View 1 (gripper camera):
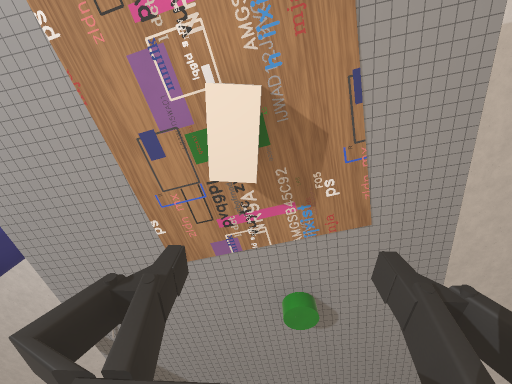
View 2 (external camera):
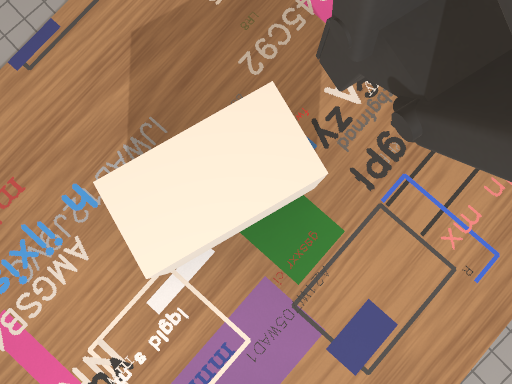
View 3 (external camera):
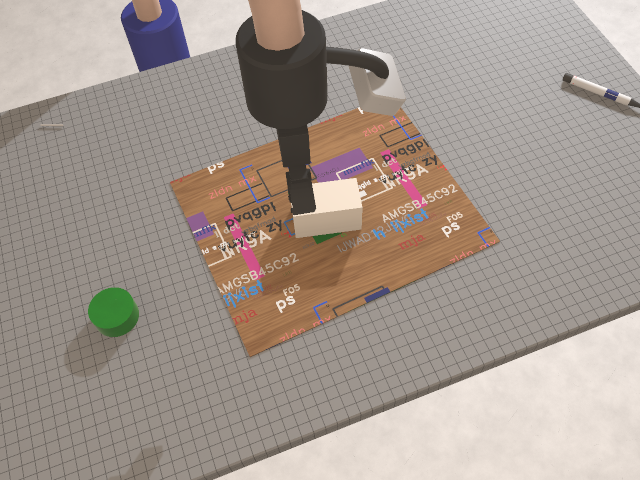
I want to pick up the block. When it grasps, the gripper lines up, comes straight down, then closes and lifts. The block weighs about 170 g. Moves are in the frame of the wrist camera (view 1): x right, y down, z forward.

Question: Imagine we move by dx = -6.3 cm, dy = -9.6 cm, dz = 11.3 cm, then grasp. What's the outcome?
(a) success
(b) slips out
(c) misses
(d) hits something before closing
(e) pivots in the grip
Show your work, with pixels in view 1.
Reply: Open fingertips: (158, 129) and (251, 131)
Their height above the table: 2.1 cm
Way in: a finger hits the block at (250, 127).
Answer: d
